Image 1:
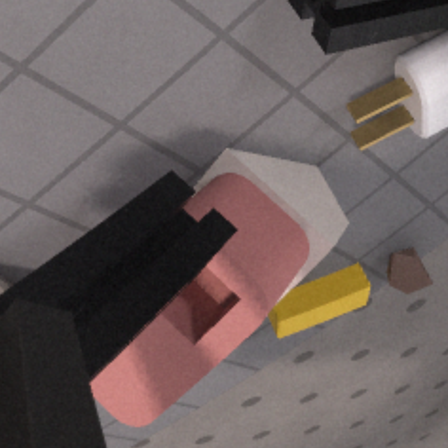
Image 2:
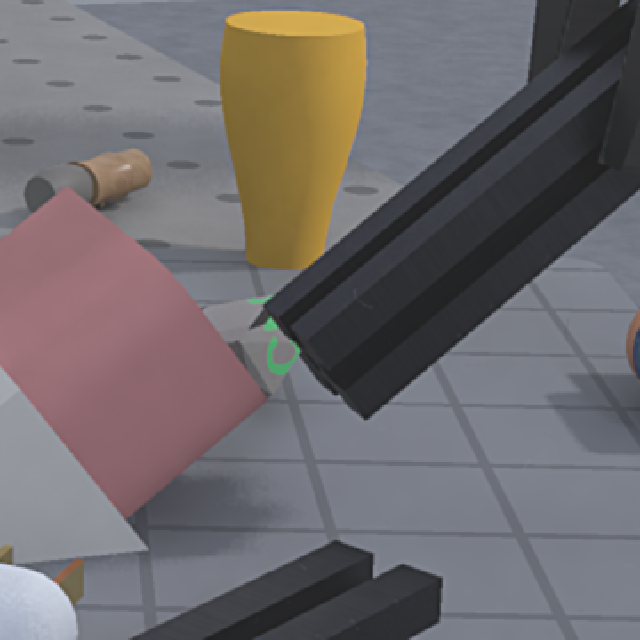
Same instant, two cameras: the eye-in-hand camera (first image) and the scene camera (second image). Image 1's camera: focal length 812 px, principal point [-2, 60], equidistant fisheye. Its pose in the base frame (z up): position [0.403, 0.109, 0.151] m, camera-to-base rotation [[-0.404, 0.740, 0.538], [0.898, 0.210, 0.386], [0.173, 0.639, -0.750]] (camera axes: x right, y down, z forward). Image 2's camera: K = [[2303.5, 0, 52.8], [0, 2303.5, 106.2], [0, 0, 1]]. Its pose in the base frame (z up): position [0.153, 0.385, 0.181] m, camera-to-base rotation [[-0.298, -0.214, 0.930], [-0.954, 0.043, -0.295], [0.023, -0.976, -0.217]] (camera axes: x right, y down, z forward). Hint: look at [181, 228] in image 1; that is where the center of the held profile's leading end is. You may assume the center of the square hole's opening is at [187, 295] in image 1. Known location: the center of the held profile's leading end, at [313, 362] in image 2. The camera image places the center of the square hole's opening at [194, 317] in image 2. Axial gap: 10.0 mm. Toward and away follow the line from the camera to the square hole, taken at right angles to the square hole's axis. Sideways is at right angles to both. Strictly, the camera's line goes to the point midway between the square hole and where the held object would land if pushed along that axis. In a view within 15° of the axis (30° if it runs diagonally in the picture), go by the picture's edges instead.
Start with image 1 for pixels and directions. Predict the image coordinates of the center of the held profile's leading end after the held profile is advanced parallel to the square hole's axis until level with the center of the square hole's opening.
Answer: [199, 212]
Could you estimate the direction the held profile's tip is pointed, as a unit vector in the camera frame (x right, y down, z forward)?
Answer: [0.61, -0.22, 0.76]
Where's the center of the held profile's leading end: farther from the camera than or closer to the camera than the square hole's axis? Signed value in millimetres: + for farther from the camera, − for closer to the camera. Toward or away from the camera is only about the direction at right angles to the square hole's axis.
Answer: -19.9
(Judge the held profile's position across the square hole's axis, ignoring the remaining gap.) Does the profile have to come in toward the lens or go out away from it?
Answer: out
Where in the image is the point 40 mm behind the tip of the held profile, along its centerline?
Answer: [88, 309]
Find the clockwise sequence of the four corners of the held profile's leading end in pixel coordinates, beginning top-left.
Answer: [171, 169], [238, 229], [189, 284], [127, 226]
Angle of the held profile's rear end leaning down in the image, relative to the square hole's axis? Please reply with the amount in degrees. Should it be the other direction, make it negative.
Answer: 0
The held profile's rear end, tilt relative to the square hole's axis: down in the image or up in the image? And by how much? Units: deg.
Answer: 0°
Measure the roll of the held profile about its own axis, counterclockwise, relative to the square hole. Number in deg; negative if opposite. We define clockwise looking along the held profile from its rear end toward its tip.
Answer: 1
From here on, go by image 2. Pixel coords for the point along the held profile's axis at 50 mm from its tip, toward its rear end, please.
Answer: [524, 185]
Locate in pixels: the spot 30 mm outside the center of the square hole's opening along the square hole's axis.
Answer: [318, 214]
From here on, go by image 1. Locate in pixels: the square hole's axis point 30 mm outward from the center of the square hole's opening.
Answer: [128, 355]
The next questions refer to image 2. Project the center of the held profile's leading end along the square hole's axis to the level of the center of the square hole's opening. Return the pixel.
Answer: [270, 398]
